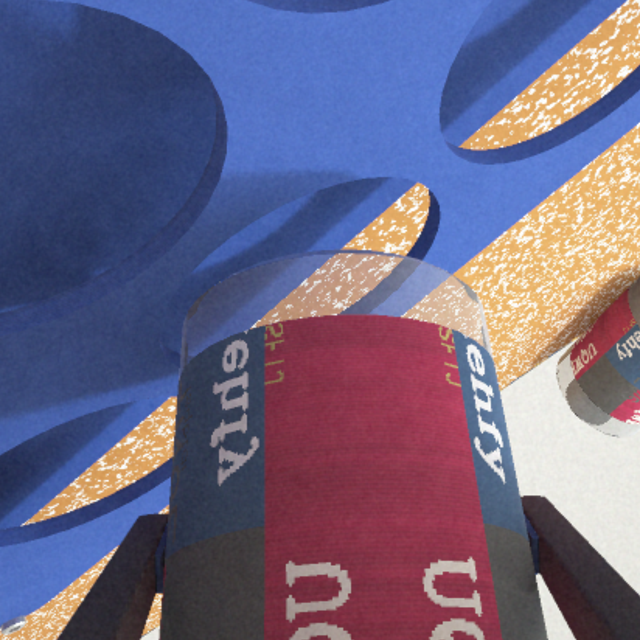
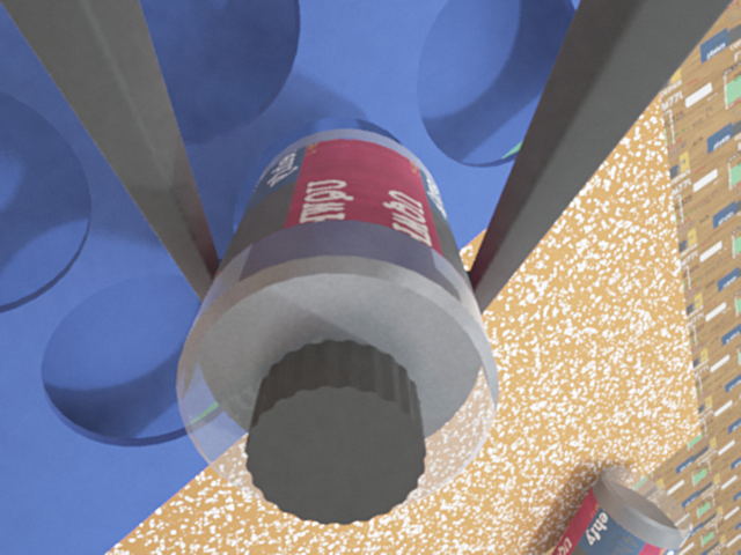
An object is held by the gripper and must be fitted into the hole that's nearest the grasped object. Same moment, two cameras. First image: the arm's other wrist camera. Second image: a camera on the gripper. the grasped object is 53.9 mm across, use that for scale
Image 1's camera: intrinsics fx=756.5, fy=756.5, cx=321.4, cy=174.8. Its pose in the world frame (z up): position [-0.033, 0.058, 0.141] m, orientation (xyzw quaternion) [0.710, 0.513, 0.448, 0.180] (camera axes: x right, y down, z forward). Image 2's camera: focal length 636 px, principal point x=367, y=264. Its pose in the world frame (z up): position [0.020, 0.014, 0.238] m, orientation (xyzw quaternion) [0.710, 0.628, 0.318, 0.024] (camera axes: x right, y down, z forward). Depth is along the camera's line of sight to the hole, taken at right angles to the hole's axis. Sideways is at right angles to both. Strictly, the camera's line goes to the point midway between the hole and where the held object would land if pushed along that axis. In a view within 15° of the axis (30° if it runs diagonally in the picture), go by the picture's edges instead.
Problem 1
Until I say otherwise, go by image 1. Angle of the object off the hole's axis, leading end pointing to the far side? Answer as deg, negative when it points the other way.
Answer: 7
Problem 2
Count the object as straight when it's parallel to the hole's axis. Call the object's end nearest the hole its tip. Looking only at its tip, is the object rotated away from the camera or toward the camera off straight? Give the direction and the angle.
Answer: Away from the camera, 7°
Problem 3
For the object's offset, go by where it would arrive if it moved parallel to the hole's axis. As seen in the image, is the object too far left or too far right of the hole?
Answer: Too far right
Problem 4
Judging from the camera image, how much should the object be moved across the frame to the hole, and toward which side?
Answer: 0.7 mm toward the left
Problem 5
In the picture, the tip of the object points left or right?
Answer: right
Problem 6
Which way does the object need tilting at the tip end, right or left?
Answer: Left
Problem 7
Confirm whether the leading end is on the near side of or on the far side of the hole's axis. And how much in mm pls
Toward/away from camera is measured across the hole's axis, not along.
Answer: near side, 2.5 mm
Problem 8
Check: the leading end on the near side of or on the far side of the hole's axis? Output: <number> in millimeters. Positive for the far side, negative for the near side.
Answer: -2.5
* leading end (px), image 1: x=333, y=322
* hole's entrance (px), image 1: x=307, y=284
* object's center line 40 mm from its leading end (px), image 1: x=347, y=565
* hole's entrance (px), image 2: x=332, y=216
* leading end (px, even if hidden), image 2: x=347, y=221
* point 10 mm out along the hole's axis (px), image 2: x=345, y=229
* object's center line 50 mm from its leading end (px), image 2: x=342, y=310
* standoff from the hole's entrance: 10.4 mm
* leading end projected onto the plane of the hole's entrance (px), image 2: x=333, y=208
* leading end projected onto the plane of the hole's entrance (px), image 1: x=308, y=277
